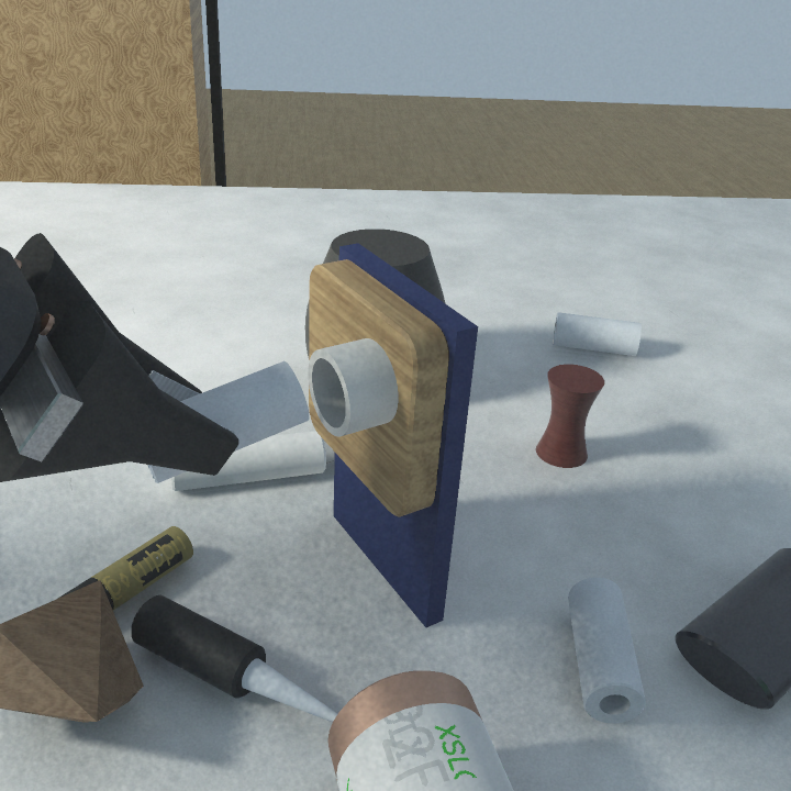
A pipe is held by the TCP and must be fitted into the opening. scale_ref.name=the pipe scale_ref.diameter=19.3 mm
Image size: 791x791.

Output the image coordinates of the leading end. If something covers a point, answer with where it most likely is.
[295, 391]

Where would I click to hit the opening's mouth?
[328, 393]

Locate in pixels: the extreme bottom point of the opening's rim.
[337, 428]

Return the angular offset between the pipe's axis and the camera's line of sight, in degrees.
78°

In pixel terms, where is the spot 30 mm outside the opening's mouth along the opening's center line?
[235, 417]

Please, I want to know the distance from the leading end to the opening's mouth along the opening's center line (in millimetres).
9.4 mm

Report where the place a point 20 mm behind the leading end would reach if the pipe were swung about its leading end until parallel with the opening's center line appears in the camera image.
[232, 407]

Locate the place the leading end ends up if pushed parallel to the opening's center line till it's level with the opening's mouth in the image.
[323, 383]

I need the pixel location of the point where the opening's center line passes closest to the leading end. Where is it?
[300, 400]

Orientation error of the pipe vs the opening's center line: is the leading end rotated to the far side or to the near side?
near side

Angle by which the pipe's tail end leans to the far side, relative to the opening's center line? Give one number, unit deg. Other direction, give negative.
10

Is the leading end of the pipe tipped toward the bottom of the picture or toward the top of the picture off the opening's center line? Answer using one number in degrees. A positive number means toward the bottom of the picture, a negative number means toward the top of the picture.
-7

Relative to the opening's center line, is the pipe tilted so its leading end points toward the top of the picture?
yes

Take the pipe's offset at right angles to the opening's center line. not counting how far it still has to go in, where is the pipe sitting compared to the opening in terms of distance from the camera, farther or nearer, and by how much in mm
farther, 1.7 mm

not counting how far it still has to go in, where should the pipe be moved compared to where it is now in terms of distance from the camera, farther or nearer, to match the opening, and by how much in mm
nearer, 1.7 mm

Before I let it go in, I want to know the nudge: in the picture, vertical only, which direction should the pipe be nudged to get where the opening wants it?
Down

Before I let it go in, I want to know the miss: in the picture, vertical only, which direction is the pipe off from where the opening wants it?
Up

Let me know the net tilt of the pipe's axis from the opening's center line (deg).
13°
